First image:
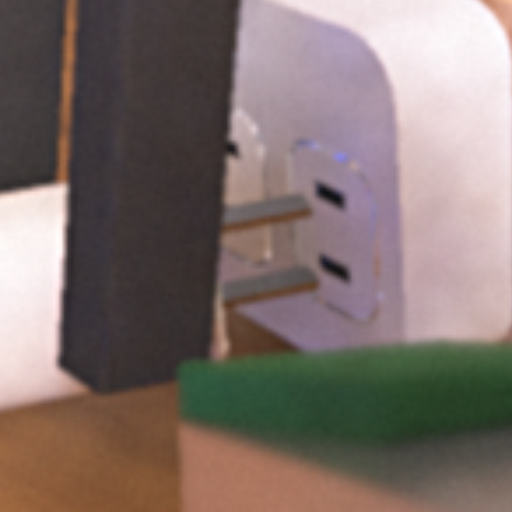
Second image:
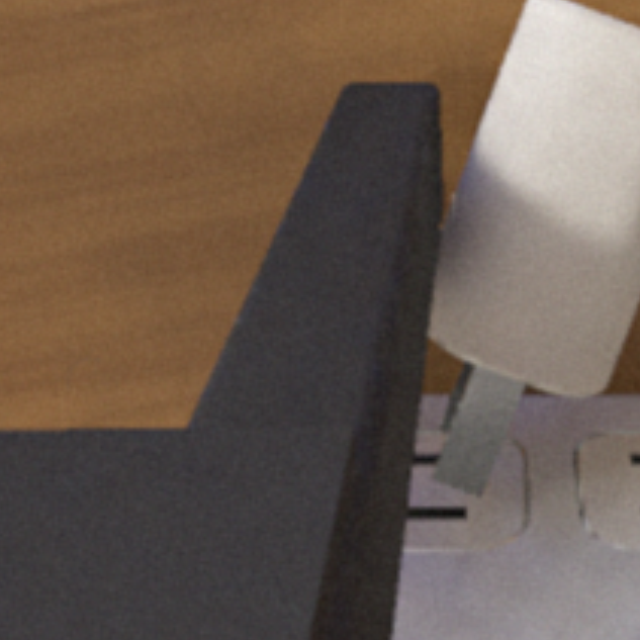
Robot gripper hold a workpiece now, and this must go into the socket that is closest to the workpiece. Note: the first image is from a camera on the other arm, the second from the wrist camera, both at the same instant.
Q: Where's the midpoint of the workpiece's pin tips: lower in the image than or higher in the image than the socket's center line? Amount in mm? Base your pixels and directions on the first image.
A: Lower, 0.1 mm
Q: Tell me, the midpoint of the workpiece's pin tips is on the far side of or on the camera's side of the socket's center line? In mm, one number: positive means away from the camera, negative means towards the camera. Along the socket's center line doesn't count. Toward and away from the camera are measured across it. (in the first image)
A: 3.0
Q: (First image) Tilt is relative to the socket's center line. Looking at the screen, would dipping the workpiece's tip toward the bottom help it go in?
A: No
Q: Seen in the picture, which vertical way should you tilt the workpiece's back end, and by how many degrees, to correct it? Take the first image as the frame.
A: Down, 9.4°
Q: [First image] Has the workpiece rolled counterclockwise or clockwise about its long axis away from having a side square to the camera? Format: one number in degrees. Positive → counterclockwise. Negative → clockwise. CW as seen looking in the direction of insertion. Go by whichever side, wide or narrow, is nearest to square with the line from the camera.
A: -25.9
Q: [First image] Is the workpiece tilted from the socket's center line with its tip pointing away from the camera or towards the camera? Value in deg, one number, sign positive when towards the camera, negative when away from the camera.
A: 19.2
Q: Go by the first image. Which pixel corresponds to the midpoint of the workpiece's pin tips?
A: (312, 240)
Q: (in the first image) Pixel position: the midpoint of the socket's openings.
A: (332, 232)
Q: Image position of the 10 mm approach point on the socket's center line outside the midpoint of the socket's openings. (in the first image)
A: (281, 252)
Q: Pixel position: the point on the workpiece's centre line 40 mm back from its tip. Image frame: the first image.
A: (58, 290)
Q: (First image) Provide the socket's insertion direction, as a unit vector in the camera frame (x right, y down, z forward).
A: [0.75, -0.31, 0.59]
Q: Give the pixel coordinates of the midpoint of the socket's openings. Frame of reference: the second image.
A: (437, 484)
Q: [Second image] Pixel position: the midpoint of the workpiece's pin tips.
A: (458, 461)
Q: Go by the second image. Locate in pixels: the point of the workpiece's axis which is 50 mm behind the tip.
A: (599, 92)
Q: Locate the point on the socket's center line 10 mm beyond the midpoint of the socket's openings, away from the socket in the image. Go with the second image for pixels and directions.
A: (436, 406)
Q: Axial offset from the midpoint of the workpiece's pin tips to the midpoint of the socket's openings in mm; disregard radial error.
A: 2.2 mm
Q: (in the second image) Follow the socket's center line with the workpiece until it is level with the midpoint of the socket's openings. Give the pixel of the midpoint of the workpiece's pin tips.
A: (458, 478)
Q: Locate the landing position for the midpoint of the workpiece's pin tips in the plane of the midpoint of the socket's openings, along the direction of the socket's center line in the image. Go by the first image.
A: (323, 236)
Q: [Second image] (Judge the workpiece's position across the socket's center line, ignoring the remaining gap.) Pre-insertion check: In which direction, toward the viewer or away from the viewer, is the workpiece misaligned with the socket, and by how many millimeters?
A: Away from the viewer, 1.4 mm
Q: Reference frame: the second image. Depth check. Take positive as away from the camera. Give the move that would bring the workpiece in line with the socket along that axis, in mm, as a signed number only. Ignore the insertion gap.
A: -1.4
